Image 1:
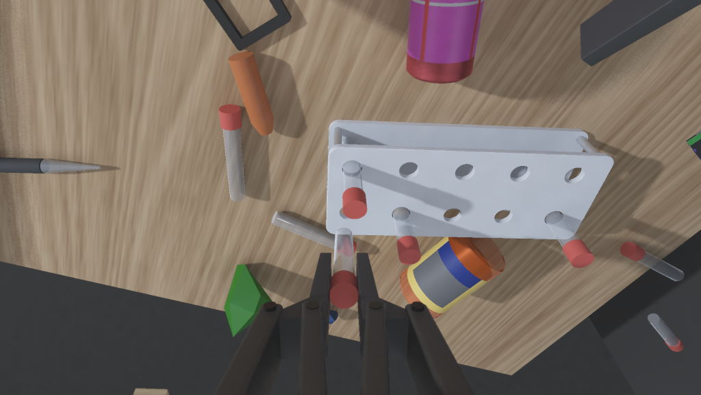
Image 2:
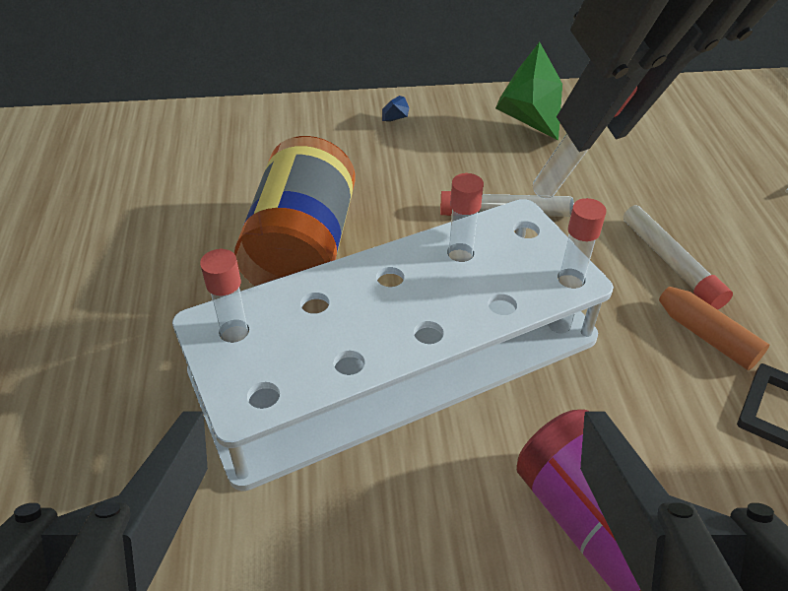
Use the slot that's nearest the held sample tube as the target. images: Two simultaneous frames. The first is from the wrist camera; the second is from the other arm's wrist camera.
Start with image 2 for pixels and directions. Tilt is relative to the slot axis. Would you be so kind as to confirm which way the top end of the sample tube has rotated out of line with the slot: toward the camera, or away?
Toward
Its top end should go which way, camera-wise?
Away from the camera.
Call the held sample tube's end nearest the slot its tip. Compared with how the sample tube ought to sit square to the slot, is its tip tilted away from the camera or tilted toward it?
Away from the camera
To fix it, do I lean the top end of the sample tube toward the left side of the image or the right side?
Left side
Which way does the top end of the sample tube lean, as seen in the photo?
Right
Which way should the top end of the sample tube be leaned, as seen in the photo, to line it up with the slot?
Left
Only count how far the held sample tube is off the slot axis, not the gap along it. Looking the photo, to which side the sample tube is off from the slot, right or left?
Right
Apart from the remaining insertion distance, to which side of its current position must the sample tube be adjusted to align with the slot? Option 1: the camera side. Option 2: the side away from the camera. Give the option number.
1
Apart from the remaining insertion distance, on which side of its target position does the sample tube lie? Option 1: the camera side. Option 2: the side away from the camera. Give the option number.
2
